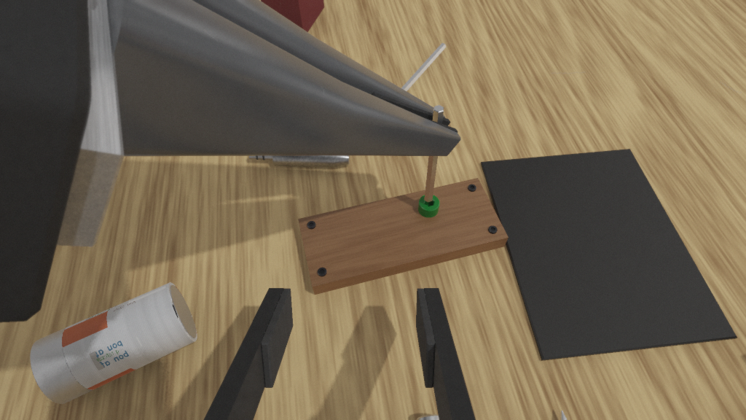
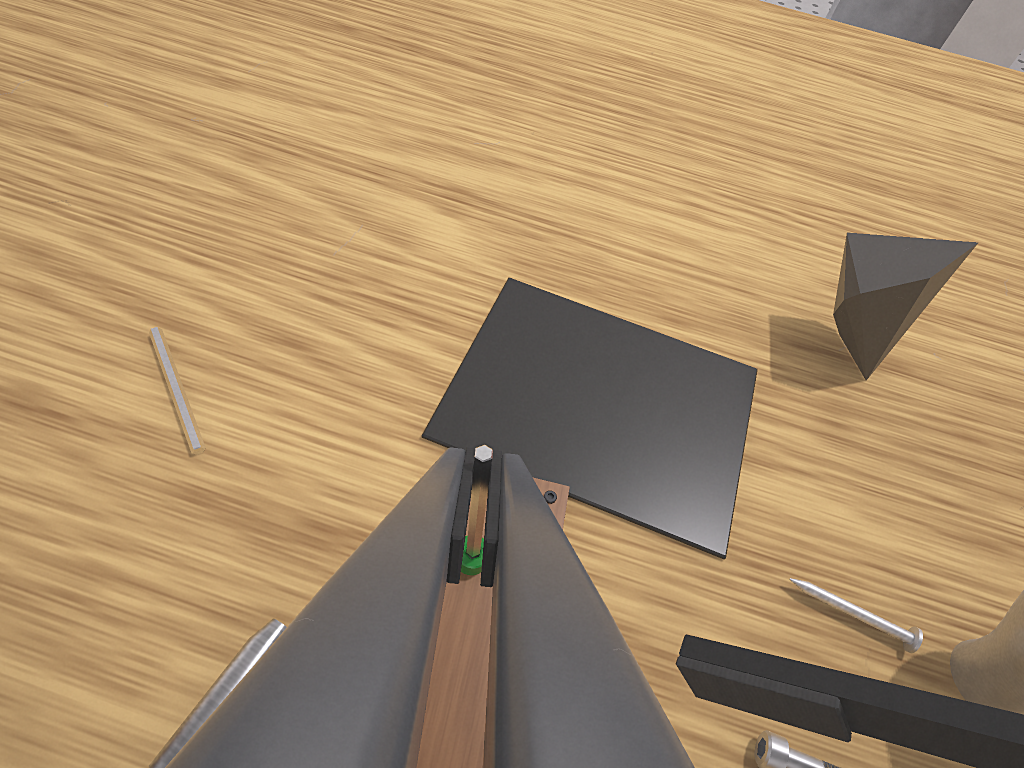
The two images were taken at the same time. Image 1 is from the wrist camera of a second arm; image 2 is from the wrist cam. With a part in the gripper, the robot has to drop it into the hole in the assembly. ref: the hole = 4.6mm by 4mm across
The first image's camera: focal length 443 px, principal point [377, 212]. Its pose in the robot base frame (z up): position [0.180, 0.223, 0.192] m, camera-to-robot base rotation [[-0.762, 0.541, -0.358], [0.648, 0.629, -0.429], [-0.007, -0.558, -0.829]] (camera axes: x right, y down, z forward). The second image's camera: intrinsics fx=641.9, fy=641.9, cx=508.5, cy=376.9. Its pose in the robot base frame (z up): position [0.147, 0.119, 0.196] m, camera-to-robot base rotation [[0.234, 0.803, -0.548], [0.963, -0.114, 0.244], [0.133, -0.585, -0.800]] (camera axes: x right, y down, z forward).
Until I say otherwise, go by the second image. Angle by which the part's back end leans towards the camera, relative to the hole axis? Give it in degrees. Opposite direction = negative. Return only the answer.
0
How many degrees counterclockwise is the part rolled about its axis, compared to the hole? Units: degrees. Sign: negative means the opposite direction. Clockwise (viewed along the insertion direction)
7
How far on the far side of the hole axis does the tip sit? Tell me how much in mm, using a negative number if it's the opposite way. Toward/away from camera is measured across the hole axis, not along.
-0.8
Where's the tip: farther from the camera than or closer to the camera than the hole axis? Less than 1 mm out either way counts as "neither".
neither
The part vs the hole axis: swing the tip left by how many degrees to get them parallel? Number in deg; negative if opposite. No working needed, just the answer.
3
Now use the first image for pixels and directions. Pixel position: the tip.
[428, 199]
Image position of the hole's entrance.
[429, 201]
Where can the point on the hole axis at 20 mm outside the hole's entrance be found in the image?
[433, 175]
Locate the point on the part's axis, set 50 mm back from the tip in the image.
[437, 115]
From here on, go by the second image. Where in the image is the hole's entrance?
[473, 550]
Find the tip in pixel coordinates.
[473, 549]
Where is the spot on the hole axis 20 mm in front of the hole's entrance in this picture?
[480, 521]
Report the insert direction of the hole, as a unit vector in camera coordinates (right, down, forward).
[-0.13, 0.58, 0.80]
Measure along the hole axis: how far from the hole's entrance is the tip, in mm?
2.6 mm
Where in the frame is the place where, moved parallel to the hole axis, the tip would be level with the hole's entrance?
[472, 553]
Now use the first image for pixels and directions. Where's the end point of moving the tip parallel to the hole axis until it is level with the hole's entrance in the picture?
[427, 202]
